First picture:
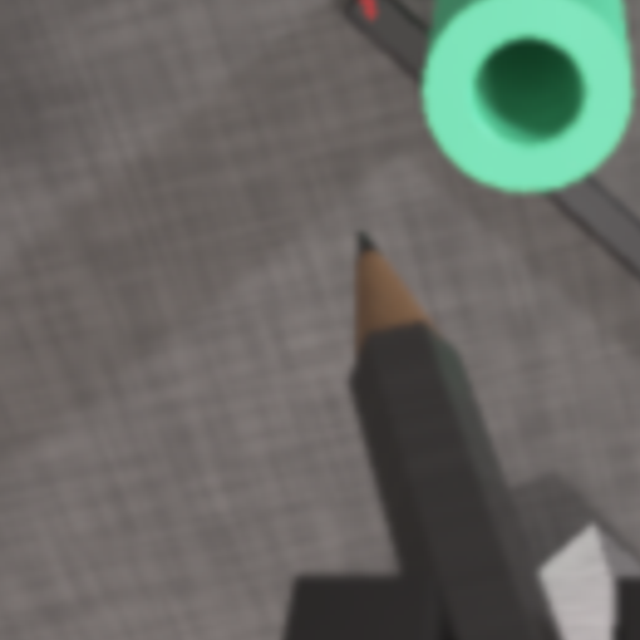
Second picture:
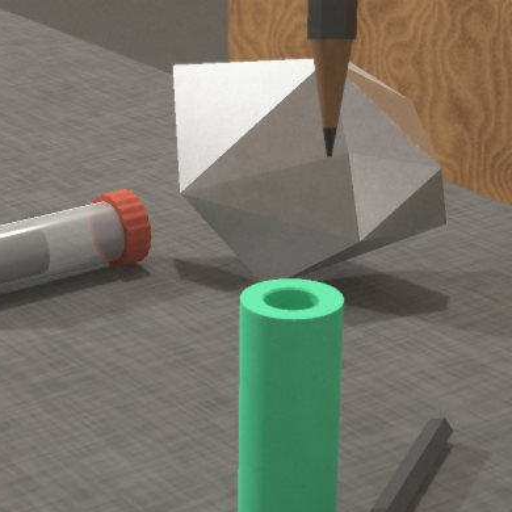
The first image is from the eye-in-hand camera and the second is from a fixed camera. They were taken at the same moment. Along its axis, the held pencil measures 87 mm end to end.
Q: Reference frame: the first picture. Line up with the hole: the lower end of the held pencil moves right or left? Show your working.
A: Leading end at x=361, y=235, hole at x=527, y=93
Gap along the axis ≈ 38.4 mm
Pushed straight in, it lands at x=386, y=99
Its miss has a component of 139.8 px left
Scale that way ≈ 8.9 px/mm
Offset = 139.8 / 8.9 = 15.7 mm
=> right
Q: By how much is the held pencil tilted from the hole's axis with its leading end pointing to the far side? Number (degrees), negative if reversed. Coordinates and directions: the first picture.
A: -4
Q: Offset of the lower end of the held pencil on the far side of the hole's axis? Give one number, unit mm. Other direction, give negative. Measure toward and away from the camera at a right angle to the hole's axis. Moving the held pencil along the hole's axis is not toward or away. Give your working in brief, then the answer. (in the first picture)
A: The first picture: leading end at x=361, y=235, hole at x=527, y=93
The second picture: leading end at x=329, y=156, hole at x=291, y=298
Let g be the gap along the axis, d the offset away from the first picture's camera, and s the offset to the right in the first picture
s ≈ -15.7 mm
In the first picture it looks 13.4 mm out along the axis: 0.33 g + 0.94 d + 0.1 s = 13.4
In the second picture it looks 29.7 mm out along the axis: 0.92 g + 0.12 d + 0.37 s = 29.7
Solving: g = 38.3 mm, d = 2.5 mm
=> 2.5
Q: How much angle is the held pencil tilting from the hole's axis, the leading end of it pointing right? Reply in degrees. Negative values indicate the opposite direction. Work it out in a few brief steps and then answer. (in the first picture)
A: Leading end at x=361, y=235
50 mm back along its center line: x=460, y=544
If it were straight, that would be at x=312, y=500
The difference has a component of 150.5 px right
At about 13.17 px/mm, that's 150.5 / 13.17 = 11.4 mm
Its tail end leans asin(11.4 / 50) = 13° that way, so its leading end points left
=> -13
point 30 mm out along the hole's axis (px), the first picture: x=526, y=195
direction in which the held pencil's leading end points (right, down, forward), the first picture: [-0.20, -0.59, 0.78]
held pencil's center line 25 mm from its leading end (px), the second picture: x=331, y=34
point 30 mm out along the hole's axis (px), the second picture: x=294, y=172
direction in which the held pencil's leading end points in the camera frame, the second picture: [0.00, 0.99, 0.17]
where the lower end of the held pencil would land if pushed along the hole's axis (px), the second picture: x=324, y=324
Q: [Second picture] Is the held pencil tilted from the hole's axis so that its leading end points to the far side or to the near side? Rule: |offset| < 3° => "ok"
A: near side
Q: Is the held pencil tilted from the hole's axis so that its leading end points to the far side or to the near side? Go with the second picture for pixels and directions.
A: near side
